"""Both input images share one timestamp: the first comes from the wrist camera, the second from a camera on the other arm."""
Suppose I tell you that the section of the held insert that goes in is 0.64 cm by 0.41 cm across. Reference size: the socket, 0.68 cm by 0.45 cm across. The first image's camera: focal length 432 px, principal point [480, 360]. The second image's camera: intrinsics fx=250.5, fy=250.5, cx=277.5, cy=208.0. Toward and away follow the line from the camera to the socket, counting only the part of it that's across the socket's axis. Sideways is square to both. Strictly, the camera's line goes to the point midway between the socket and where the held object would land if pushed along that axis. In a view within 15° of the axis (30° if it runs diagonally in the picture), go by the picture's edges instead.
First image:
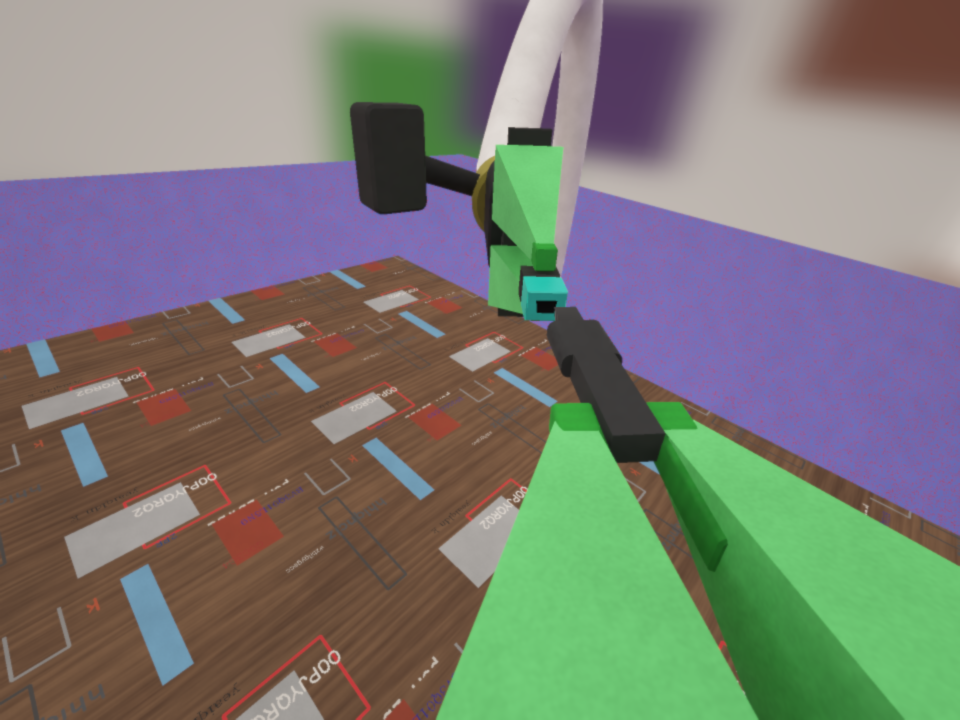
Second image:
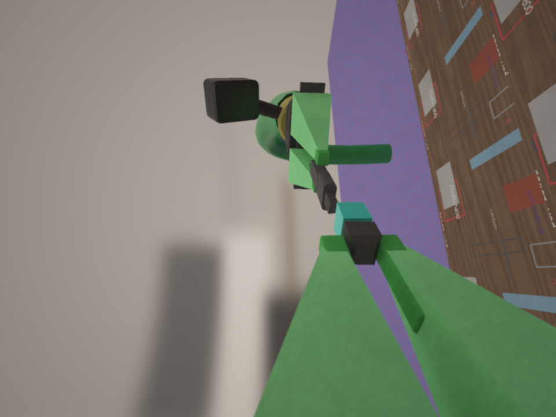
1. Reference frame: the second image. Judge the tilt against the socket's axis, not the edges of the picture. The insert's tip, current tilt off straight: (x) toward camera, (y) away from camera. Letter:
x
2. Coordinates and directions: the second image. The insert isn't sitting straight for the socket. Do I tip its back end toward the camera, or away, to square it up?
Toward
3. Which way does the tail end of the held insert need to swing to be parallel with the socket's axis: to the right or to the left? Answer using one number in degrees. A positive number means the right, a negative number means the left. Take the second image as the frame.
2.3
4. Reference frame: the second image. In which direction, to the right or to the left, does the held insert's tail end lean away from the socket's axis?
left
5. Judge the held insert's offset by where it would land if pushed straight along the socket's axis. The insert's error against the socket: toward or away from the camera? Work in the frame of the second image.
Away
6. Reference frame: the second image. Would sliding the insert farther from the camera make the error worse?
Yes
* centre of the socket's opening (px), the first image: [546, 306]
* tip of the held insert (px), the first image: [564, 313]
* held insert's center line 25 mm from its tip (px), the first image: [587, 357]
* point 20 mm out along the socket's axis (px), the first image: [556, 338]
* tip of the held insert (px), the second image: [333, 208]
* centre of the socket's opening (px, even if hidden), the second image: [347, 215]
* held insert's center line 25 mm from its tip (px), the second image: [324, 186]
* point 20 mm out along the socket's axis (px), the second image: [338, 192]
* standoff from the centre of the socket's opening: 10.9 mm
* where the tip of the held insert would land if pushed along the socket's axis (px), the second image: [338, 221]
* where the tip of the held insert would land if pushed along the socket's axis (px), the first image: [557, 297]
